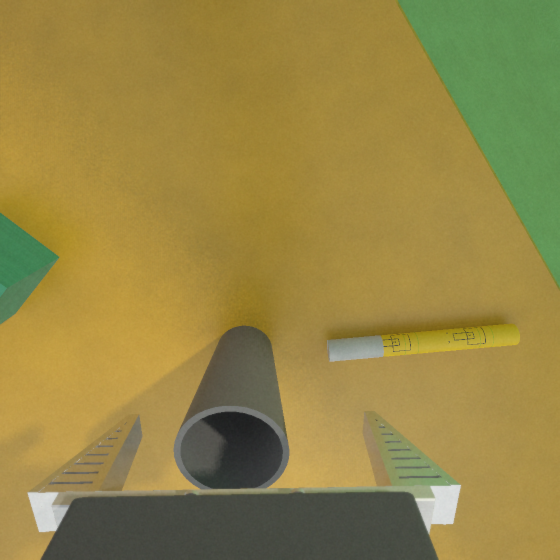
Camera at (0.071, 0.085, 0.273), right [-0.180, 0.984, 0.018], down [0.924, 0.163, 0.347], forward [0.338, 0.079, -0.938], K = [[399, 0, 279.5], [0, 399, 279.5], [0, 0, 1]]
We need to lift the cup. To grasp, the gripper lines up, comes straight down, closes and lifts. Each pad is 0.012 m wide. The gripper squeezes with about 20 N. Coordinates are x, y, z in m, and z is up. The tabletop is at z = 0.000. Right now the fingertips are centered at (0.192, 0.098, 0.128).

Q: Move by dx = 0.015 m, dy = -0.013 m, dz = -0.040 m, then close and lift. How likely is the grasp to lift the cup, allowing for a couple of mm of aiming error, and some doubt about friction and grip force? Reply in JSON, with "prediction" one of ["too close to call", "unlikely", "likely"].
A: {"prediction": "too close to call"}

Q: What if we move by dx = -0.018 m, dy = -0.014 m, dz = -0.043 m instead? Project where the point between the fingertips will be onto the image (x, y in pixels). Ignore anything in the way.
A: (236, 335)

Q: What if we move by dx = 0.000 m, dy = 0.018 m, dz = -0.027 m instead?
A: (290, 391)

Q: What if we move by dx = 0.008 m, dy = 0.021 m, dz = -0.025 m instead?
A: (292, 408)

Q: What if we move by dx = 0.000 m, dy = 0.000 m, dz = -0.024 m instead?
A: (254, 391)
